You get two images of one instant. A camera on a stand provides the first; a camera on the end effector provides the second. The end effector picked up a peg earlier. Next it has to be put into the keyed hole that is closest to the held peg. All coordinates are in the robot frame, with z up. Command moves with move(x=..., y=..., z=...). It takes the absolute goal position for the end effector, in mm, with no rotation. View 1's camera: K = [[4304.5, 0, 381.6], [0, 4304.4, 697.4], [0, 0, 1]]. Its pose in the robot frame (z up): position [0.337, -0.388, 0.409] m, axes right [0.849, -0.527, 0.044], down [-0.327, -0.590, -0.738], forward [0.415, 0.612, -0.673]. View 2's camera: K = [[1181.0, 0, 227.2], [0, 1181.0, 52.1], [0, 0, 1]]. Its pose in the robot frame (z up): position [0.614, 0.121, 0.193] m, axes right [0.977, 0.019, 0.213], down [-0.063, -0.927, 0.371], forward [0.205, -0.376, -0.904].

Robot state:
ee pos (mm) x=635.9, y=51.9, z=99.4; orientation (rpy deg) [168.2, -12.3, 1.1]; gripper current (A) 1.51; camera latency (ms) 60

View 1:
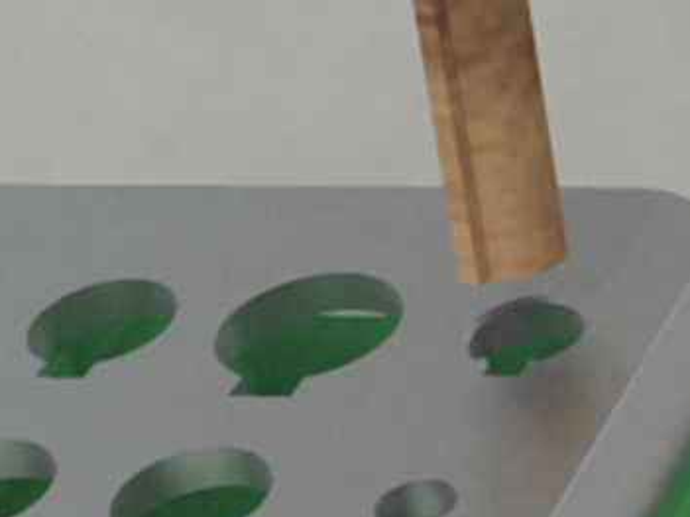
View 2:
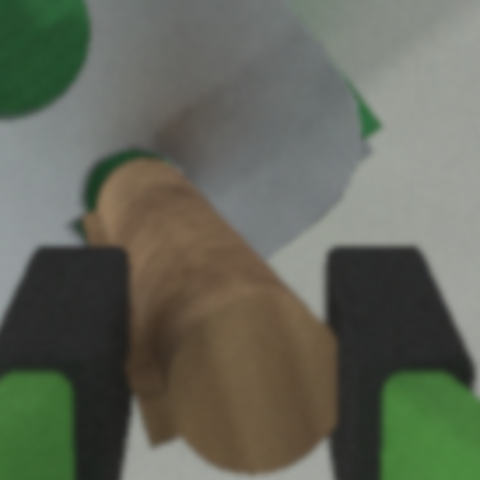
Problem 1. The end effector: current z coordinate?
99.4 mm
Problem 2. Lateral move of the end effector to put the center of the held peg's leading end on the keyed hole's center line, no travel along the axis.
move(x=633.5, y=49.9, z=99.5)
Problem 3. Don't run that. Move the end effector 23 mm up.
move(x=635.9, y=51.9, z=122.4)
